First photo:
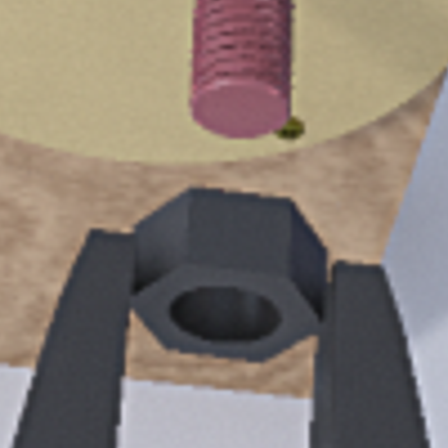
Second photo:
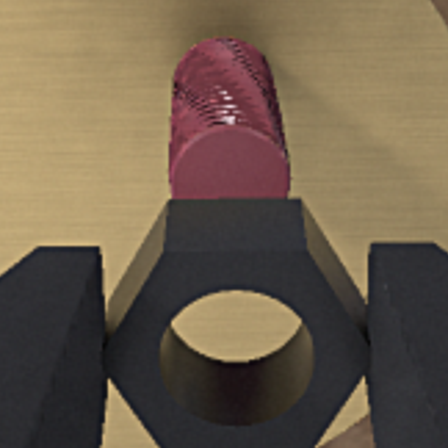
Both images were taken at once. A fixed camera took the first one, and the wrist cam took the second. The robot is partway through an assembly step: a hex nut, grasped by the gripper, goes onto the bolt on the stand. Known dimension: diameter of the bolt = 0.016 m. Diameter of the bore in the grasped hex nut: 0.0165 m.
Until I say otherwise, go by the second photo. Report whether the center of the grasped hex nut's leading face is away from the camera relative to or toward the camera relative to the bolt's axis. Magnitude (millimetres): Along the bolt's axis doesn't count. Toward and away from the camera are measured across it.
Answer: Away, 7 mm
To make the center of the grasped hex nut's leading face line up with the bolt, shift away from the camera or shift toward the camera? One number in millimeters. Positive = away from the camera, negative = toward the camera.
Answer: -7
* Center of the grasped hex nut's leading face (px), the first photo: x=230, y=236
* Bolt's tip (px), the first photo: x=239, y=112
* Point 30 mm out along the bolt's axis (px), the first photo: x=233, y=281
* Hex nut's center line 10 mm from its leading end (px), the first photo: x=226, y=294
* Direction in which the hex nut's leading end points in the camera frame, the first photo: [0.13, -0.79, 0.59]
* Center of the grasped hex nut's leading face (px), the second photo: x=235, y=298
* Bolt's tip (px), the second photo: x=230, y=183
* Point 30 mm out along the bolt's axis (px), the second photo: x=238, y=295
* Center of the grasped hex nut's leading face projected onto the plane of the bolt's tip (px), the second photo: x=231, y=231
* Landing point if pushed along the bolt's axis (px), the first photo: x=234, y=136
